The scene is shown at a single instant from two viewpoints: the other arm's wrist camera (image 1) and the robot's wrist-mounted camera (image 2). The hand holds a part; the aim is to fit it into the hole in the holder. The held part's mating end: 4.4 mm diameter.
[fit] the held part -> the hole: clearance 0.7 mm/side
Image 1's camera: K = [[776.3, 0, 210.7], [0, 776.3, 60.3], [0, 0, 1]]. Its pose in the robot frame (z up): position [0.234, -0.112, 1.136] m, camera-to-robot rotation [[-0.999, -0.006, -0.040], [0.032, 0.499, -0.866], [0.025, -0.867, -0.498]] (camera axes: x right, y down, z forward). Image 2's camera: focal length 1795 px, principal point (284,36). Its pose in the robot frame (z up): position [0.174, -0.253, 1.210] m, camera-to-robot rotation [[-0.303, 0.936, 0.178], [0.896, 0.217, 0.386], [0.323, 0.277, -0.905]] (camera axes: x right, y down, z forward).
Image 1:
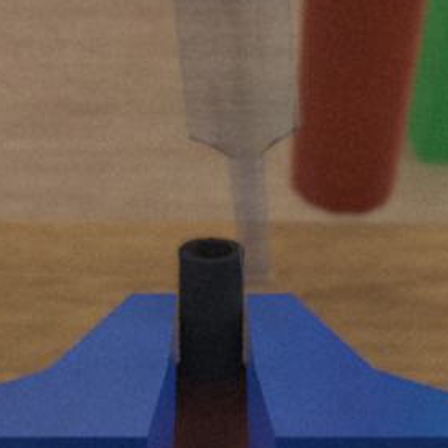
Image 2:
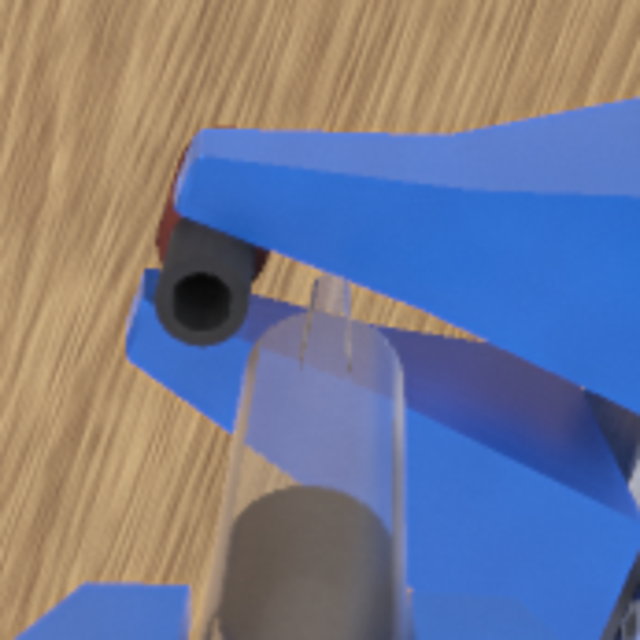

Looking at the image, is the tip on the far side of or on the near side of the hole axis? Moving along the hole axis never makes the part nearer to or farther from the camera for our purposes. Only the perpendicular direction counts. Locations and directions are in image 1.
Near side

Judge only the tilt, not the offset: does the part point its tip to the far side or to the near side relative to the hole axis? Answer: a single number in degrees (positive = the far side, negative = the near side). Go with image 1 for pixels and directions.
0

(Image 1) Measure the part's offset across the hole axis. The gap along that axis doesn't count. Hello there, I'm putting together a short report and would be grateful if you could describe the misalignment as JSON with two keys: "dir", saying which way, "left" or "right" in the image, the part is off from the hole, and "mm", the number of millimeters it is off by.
{"dir": "right", "mm": 5.9}

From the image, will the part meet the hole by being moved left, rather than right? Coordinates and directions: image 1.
Yes

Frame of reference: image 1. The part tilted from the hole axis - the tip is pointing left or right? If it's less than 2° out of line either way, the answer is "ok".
Right

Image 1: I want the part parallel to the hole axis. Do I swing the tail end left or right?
Right
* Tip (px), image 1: (257,278)
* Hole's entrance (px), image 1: (211,249)
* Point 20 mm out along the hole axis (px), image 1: (211,103)
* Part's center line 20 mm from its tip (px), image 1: (242,116)
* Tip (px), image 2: (330,290)
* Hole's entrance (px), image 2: (201,302)
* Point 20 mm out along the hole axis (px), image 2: (185,383)
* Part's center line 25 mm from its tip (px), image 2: (320,421)
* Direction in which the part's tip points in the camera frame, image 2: [0.06, -0.28, 0.96]
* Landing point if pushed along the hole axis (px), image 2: (330,287)
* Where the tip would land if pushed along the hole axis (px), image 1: (257,285)
